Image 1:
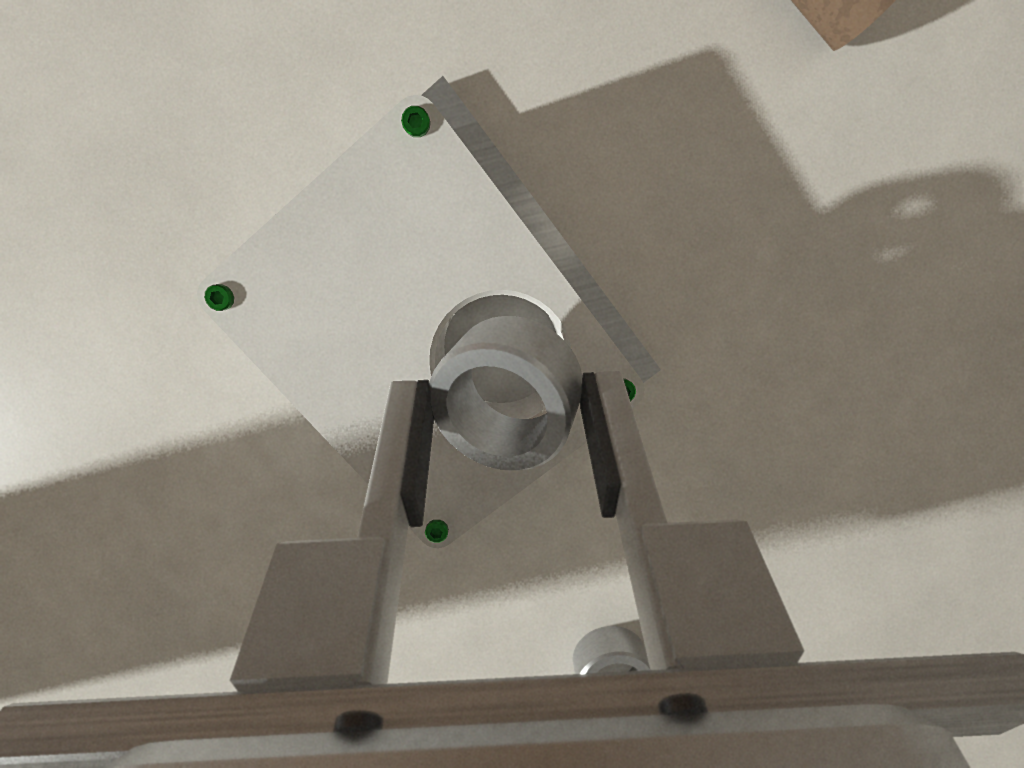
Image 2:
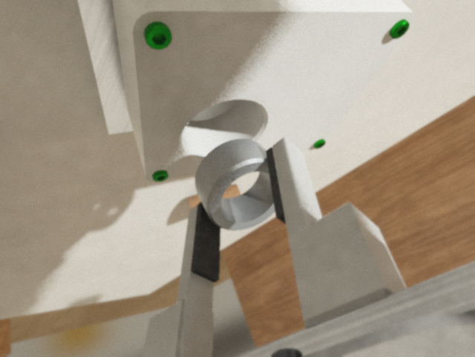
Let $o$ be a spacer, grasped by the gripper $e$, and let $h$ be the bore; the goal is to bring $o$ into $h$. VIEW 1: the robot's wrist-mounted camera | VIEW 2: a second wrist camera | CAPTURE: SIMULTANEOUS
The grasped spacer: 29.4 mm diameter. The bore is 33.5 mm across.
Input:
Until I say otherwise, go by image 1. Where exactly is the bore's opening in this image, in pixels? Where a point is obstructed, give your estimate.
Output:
(501, 362)
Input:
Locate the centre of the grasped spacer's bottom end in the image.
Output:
(516, 379)
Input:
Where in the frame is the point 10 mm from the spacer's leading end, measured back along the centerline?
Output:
(502, 402)
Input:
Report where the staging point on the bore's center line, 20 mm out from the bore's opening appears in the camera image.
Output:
(501, 380)
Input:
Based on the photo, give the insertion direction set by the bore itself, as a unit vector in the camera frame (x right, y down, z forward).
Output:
[-0.02, -0.23, 0.97]
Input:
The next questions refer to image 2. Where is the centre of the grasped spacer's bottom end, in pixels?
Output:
(234, 175)
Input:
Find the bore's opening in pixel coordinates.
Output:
(225, 134)
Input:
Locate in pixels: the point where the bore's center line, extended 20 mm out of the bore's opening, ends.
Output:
(244, 177)
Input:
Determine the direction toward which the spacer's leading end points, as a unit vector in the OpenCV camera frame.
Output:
[-0.40, -0.55, 0.73]
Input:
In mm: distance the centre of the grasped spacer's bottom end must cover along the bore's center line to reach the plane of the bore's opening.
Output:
17.1 mm
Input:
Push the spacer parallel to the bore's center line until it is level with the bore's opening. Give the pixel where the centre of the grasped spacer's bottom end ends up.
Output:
(218, 138)
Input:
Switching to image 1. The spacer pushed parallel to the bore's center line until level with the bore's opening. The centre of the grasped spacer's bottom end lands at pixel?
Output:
(514, 363)
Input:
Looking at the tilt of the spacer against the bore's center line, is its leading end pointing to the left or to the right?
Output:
Right
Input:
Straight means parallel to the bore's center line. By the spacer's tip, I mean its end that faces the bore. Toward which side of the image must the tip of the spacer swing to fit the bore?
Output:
Left
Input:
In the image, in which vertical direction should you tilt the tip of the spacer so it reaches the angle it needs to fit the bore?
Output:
Down
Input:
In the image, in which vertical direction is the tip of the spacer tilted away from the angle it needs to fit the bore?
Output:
Up
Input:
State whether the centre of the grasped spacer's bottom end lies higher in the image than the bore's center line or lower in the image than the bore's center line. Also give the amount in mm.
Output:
Lower, 0.4 mm
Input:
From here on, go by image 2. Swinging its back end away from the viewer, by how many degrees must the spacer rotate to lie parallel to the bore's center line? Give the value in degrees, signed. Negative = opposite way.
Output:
23
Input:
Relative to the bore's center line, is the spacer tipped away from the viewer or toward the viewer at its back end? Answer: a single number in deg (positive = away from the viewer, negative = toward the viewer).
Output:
-23
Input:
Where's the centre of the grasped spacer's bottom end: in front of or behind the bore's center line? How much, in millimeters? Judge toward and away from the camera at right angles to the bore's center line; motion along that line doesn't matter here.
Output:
Behind, 1.2 mm
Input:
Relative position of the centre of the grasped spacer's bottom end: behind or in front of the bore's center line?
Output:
Behind
